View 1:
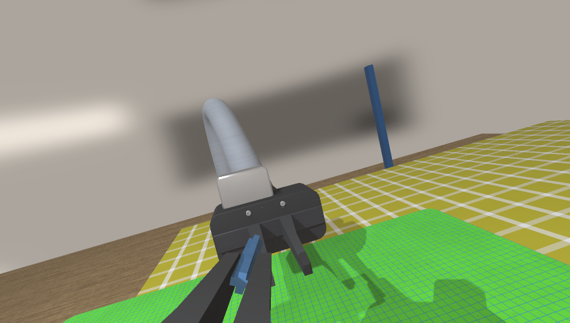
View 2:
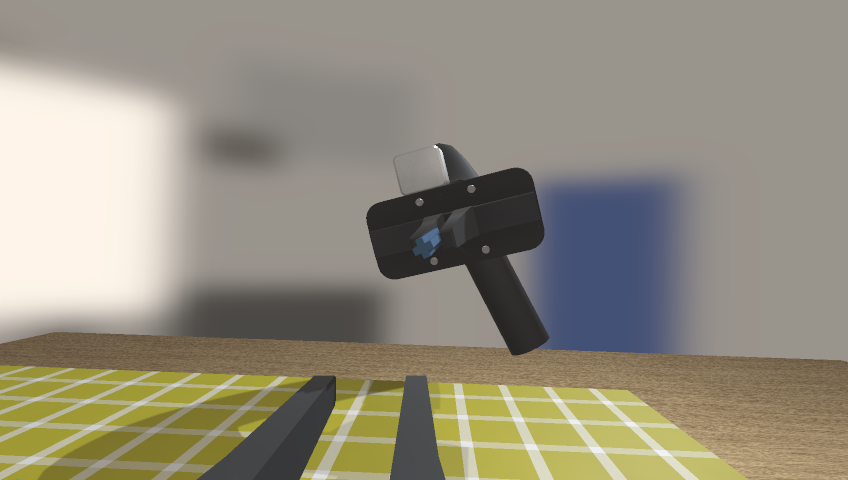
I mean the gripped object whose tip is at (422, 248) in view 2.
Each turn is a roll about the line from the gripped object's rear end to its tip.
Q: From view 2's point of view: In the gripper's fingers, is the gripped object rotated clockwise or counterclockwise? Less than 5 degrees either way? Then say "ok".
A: Counterclockwise
